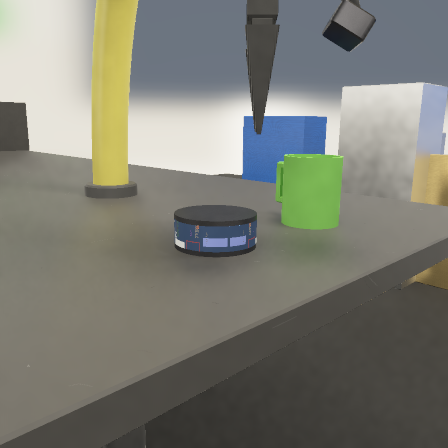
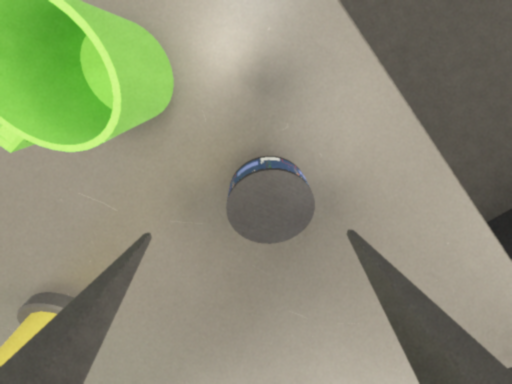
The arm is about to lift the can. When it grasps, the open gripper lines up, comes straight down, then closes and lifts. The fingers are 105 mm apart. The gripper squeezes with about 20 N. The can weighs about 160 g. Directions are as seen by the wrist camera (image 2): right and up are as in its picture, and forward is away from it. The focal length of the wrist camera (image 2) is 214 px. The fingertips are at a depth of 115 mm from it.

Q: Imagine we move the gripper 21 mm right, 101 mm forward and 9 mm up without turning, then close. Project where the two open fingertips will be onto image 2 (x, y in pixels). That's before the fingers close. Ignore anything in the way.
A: (221, 205) and (325, 204)

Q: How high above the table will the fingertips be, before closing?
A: 23 mm

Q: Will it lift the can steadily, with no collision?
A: Yes.

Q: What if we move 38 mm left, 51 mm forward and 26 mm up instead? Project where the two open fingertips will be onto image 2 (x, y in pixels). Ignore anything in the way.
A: (133, 188) and (270, 187)

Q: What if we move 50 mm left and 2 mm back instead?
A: (52, 236) and (254, 232)

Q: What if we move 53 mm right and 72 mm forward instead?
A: (253, 218) and (373, 216)
